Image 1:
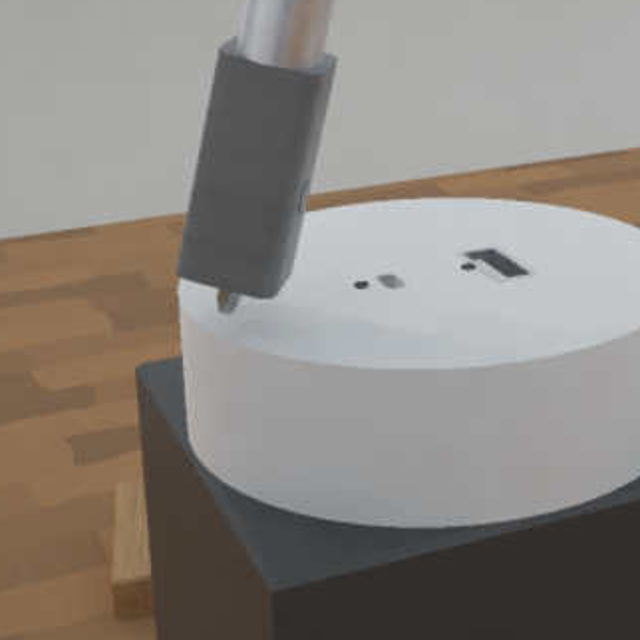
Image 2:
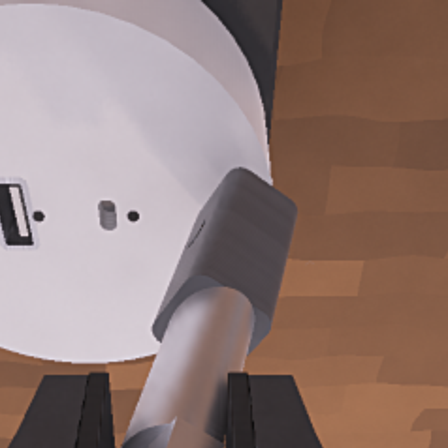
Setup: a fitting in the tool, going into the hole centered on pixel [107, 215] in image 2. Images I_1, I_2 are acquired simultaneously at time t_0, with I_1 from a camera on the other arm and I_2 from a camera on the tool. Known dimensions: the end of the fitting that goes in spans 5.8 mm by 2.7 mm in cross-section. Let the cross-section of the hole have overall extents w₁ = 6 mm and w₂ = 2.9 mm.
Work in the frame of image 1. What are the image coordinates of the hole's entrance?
(391, 281)
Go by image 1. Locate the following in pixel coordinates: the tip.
(227, 308)
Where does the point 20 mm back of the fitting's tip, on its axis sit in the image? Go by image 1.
(258, 159)
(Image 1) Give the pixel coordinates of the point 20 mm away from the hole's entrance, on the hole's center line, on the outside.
(386, 137)
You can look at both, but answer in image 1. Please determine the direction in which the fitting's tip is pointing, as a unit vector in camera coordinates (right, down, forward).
[-0.23, 0.94, 0.25]
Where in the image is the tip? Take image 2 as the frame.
(251, 201)
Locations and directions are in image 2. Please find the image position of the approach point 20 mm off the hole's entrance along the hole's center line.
(99, 298)
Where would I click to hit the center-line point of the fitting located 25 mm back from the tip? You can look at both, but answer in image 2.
(222, 290)
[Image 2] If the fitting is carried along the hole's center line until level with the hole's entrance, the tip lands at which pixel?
(250, 195)
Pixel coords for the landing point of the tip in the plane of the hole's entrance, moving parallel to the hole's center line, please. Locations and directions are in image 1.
(228, 319)
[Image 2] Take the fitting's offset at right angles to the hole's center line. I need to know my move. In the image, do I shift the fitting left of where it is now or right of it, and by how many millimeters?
Left of it, 23.5 mm
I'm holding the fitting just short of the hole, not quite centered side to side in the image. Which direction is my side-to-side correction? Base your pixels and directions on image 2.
Leftward.
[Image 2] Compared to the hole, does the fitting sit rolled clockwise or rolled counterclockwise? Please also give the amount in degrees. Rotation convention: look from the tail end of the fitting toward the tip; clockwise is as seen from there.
30.5° clockwise
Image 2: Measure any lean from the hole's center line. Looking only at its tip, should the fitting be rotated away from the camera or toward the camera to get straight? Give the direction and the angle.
Toward the camera, 6.6°
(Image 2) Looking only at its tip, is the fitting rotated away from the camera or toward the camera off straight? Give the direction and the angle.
Away from the camera, 6.6°
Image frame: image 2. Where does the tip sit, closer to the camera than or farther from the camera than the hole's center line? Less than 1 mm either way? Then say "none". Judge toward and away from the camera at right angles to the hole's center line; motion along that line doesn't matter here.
Closer
